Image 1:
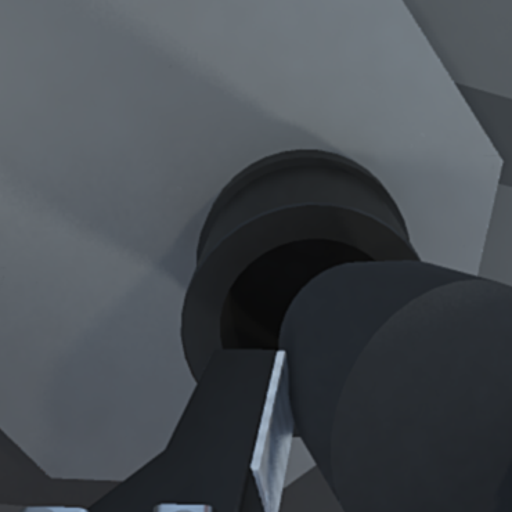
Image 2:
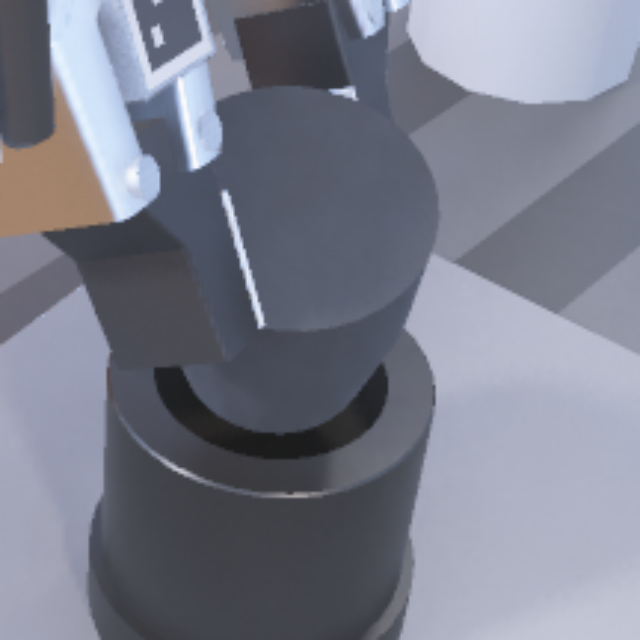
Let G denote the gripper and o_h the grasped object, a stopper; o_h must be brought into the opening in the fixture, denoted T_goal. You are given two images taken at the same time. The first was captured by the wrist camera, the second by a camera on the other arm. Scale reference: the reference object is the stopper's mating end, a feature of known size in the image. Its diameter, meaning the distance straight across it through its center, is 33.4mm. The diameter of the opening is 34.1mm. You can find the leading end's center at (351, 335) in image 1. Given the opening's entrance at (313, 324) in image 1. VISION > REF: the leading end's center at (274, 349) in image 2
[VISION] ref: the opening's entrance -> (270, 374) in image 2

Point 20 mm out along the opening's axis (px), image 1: (317, 377)
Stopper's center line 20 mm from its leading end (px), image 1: (403, 374)
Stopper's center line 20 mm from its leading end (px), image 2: (283, 273)
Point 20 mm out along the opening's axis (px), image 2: (283, 269)
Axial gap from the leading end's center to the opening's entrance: 11 mm
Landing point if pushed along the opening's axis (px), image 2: (267, 406)
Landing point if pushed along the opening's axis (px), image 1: (345, 310)
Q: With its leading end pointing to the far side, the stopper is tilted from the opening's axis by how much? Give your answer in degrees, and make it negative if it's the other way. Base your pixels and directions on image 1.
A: 4.2
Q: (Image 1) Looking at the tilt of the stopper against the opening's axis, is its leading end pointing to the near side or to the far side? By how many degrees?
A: 4.2 deg to the far side
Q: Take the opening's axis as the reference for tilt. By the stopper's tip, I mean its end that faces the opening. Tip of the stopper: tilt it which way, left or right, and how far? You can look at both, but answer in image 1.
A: 18.1° to the right
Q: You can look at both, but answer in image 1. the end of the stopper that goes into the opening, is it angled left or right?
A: left
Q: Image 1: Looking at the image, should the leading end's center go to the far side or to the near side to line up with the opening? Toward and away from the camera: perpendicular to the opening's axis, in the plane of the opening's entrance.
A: Far side
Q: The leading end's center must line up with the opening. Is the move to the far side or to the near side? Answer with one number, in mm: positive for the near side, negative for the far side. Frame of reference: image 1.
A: -2
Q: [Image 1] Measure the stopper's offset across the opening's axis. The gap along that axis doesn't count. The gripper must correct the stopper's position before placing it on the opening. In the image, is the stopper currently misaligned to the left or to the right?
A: To the right
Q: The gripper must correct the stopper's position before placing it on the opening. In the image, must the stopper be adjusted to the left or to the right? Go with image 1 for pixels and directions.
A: To the left
